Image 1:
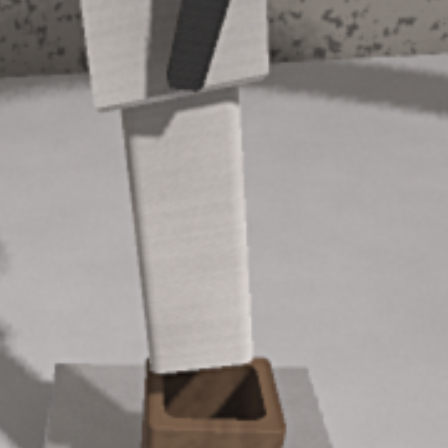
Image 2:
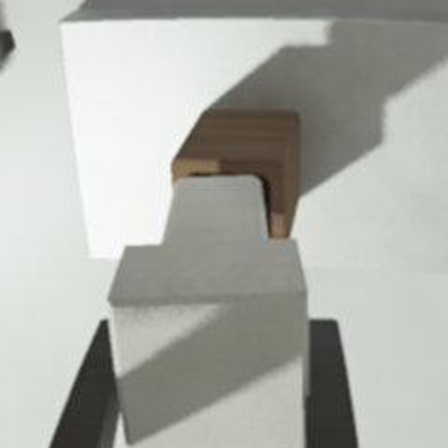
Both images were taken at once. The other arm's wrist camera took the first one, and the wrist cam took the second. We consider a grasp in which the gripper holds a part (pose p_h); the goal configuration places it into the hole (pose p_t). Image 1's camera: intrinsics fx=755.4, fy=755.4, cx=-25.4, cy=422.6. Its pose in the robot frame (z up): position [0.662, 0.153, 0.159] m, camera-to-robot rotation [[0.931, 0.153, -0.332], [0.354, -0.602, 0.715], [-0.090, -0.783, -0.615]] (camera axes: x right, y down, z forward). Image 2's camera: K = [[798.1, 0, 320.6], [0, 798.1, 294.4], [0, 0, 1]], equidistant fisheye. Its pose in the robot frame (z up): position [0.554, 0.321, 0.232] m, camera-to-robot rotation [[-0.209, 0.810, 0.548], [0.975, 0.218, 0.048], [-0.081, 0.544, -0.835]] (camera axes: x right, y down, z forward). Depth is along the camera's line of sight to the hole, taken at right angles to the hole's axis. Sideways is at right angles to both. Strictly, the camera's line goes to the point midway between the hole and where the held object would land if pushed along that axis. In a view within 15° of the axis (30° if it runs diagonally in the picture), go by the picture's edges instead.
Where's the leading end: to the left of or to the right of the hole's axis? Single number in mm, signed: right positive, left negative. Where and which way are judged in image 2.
-1.7
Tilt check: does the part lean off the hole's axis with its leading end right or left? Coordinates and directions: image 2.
Left
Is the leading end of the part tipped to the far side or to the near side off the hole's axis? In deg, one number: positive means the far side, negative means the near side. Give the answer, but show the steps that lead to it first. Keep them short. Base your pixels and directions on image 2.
Leading end at [218, 218]
50 mm back along its center line: [214, 306]
If it were straight, that would be at [169, 340]
The difference has a component of 43.9 px to the near side
At about 4.2 px/mm, that's 43.9 / 4.2 = 10.5 mm
Its rear end leans asin(10.5 / 50) = 12° that way, so its leading end points to the far side
So: +12
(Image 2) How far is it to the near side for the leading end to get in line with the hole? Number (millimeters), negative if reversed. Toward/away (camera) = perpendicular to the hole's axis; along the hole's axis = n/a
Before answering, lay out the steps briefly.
Image 2: leading end at [218, 218], hole at [228, 212]
Image 1: leading end at [198, 349], hole at [211, 390]
Let g be the gap along the axis, d the offset away from image 2's camera, and s the offset to the right in image 2
s ≈ -1.7 mm
In image 2 it looks 2.4 mm out along the axis: 0.49 g + 0.87 d + 0.01 s = 2.4
In image 1 it looks 8.7 mm out along the axis: 0.81 g - 0.14 d + 0.56 s = 8.7
Solving: g = 11.3 mm, d = -3.6 mm
So: -3.6
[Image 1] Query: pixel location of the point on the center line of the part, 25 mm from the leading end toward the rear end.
[188, 240]
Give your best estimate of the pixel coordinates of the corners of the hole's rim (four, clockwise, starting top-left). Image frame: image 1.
[161, 362], [255, 364], [268, 420], [164, 418]
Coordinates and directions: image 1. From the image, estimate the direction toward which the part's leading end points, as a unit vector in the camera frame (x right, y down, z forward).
[0.21, 0.88, 0.43]
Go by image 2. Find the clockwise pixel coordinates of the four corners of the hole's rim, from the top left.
[183, 171], [270, 174], [272, 251], [189, 247]
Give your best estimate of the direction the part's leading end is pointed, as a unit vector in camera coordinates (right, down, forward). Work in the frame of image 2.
[-0.11, -0.41, 0.91]
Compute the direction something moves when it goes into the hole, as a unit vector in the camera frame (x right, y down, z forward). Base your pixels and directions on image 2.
[0.08, -0.54, 0.84]
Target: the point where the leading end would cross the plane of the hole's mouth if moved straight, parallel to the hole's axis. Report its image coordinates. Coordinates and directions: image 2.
[226, 198]
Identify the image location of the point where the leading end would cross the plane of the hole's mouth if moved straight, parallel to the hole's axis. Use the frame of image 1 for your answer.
[193, 390]
